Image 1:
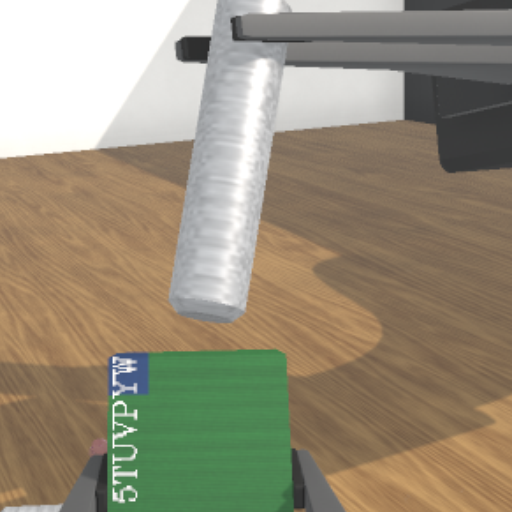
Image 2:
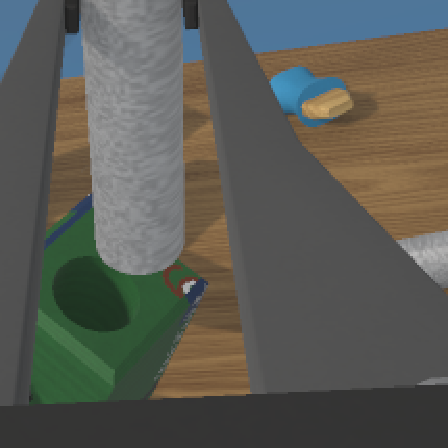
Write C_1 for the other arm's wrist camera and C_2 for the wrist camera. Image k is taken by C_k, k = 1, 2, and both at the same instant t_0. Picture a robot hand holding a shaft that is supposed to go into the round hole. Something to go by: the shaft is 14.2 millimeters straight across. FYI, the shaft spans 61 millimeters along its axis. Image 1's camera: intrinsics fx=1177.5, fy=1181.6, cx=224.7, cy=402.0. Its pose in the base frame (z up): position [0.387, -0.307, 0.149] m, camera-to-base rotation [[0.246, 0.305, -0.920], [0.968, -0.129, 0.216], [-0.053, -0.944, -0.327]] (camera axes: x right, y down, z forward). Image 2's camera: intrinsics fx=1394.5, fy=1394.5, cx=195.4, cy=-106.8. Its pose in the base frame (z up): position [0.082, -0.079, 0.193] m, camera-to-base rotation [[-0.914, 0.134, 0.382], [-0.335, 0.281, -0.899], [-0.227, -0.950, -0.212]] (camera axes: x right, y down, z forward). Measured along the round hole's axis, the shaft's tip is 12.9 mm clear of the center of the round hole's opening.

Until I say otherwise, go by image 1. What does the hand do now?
Swing the shaft's back end 11° left and 15° to the far side, pivoting on its tip. Move the shaft 2.1 mm right and 2.9 mm to the near side. Then guide it straight in.
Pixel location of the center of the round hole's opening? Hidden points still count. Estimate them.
(218, 377)
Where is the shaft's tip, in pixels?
(204, 317)
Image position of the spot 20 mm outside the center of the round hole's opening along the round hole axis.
(215, 274)
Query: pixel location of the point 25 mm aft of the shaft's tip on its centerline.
(226, 184)
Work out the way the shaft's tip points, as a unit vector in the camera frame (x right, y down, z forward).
[-0.16, 0.98, -0.07]
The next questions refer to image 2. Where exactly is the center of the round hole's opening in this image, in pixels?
(96, 293)
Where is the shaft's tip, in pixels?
(140, 247)
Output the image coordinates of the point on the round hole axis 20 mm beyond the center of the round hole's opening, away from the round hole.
(131, 214)
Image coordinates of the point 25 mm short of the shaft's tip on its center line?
(136, 136)
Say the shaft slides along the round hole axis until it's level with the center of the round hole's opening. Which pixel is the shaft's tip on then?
(117, 297)
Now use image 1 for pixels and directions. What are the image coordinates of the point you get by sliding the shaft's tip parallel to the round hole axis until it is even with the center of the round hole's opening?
(206, 383)
